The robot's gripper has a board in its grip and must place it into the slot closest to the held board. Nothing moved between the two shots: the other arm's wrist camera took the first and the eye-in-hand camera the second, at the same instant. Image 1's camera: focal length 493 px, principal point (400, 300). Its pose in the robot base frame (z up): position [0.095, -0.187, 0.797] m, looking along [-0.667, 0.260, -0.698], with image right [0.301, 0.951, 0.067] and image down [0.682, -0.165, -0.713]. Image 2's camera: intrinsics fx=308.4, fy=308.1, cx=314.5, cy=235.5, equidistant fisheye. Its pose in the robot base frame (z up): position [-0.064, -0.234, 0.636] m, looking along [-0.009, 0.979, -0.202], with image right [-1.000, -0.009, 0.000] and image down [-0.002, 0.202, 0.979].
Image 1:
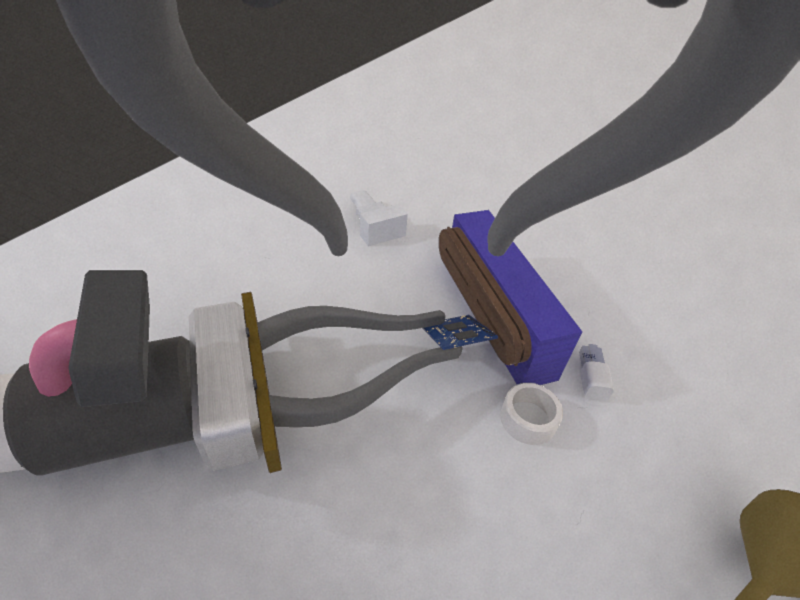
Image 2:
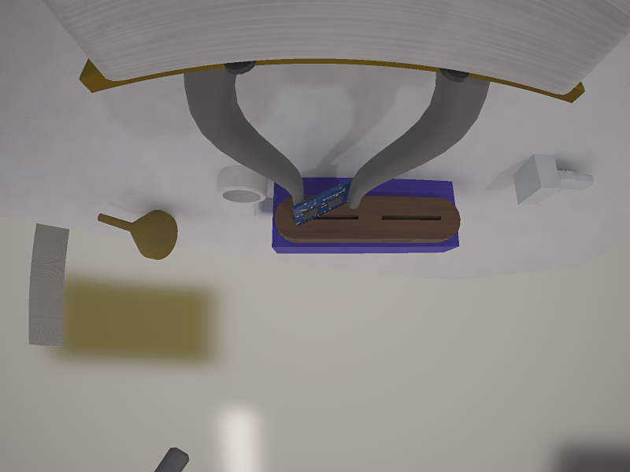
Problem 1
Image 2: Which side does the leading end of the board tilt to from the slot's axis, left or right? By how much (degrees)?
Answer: 0.0°
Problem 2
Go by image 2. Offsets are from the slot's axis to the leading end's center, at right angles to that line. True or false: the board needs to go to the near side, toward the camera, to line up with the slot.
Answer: True
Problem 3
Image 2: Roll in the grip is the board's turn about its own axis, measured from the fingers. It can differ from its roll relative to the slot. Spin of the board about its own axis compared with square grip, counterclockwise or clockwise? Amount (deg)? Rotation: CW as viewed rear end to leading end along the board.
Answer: 26.1° counterclockwise
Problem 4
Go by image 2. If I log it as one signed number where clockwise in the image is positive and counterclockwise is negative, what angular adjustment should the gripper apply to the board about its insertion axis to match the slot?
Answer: 26.1°
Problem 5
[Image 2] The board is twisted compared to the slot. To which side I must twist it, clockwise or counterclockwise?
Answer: Clockwise
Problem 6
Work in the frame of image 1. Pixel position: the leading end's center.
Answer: (482, 325)
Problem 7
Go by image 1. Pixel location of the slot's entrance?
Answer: (490, 321)
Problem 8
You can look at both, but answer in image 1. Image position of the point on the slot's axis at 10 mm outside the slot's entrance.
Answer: (474, 324)
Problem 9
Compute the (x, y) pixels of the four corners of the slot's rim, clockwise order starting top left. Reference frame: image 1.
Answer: (477, 298), (505, 343), (504, 346), (476, 301)
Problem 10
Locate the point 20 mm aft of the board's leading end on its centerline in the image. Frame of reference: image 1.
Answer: (451, 332)
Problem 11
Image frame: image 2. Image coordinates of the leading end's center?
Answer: (326, 211)
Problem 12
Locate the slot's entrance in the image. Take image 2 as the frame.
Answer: (325, 217)
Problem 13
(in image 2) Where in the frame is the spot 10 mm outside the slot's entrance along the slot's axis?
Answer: (326, 212)
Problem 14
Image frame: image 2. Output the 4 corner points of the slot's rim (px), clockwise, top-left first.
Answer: (293, 215), (358, 215), (358, 219), (293, 219)
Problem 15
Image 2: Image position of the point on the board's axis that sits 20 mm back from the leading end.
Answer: (327, 200)
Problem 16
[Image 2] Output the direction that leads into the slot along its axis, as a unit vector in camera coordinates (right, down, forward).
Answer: [0.00, 0.20, 0.98]
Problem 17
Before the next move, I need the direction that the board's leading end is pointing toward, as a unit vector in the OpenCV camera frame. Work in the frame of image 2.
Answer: [0.00, 0.20, 0.98]
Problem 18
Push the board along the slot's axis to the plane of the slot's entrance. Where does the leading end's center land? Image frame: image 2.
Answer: (325, 213)
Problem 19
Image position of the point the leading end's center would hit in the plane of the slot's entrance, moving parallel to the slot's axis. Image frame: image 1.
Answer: (489, 324)
